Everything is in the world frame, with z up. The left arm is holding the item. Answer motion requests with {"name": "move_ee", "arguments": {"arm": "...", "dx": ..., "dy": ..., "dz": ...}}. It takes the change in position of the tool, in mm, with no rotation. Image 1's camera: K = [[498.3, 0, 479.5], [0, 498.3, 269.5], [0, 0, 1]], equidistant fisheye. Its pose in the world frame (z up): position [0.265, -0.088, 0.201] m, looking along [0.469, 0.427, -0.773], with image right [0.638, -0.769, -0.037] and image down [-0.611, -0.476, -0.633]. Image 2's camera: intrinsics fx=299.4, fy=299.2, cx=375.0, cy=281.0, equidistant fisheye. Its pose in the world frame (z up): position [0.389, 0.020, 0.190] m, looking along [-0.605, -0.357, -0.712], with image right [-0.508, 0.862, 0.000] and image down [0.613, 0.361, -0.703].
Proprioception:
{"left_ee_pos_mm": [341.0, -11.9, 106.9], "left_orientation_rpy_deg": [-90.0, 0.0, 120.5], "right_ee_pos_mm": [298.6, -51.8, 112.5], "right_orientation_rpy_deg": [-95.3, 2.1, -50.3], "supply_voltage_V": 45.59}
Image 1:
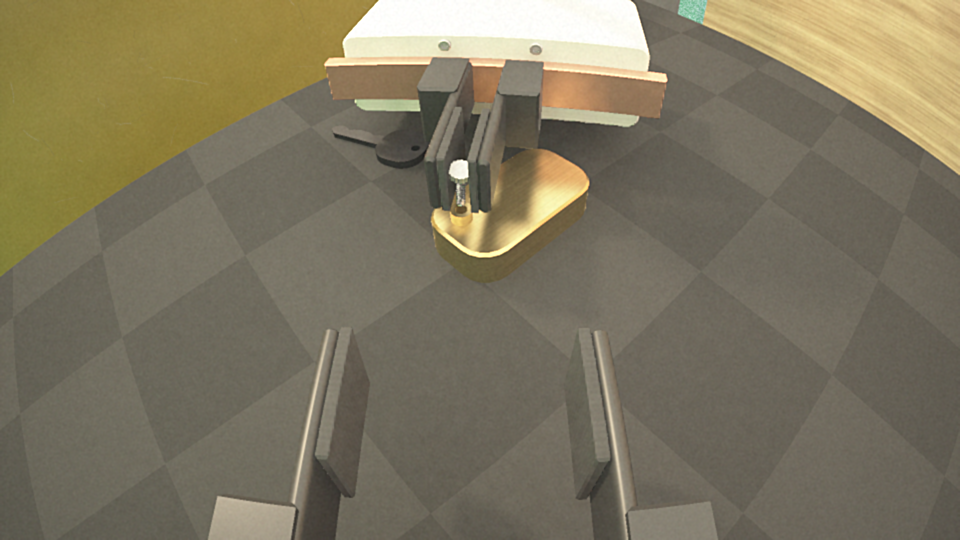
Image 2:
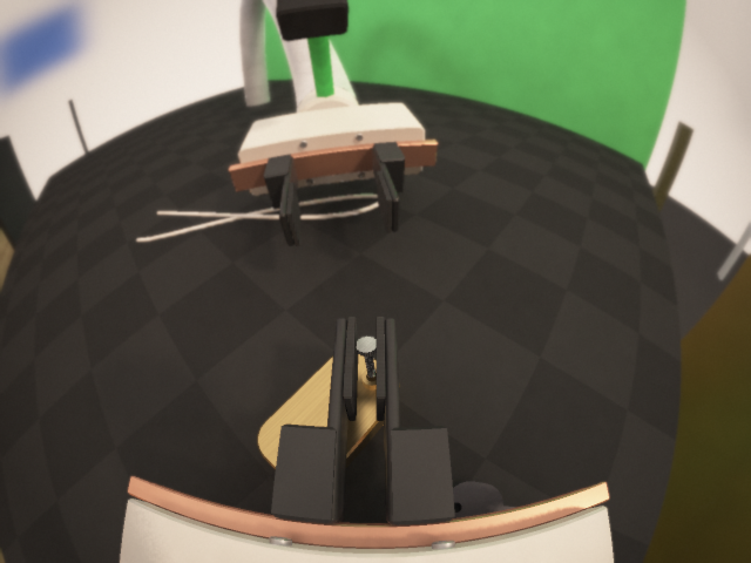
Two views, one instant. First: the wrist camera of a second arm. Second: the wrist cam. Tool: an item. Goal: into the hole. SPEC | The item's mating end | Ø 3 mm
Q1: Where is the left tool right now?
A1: [341.0, -11.9, 106.9]
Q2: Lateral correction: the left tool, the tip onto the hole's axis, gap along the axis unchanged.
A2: {"name": "move_ee", "arguments": {"arm": "left", "dx": -0.4, "dy": -0.3, "dz": 0.0}}
